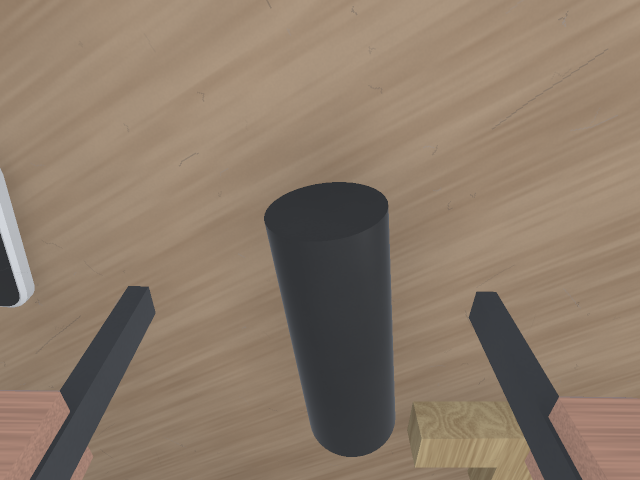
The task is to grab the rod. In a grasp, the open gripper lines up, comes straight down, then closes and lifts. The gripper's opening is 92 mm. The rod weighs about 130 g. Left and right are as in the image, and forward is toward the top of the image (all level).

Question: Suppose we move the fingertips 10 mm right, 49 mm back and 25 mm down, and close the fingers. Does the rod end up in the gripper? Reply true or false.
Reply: true

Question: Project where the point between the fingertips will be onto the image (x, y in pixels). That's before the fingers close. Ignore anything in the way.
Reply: (338, 351)

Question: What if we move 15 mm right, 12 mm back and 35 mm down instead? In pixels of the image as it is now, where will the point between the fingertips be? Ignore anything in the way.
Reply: (354, 262)

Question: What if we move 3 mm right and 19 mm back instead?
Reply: (323, 345)

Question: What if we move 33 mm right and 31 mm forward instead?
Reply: (445, 204)
